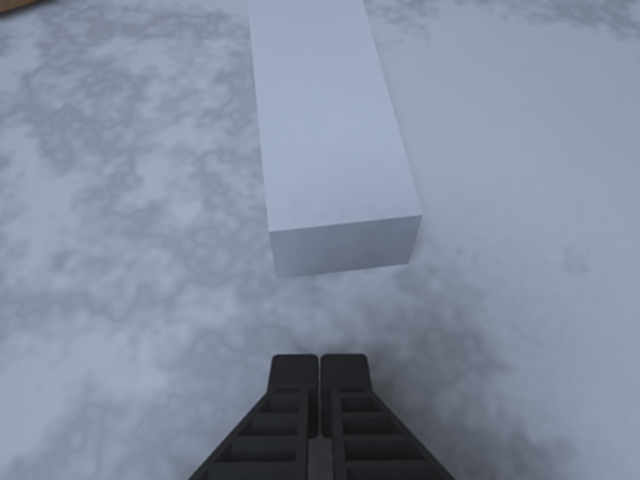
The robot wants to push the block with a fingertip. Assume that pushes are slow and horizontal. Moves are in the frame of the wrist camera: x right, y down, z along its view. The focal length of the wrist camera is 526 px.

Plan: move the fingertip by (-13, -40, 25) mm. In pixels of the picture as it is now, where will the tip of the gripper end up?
(273, 217)

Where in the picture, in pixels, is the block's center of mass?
(321, 122)

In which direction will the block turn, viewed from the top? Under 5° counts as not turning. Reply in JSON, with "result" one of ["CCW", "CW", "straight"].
{"result": "CW"}
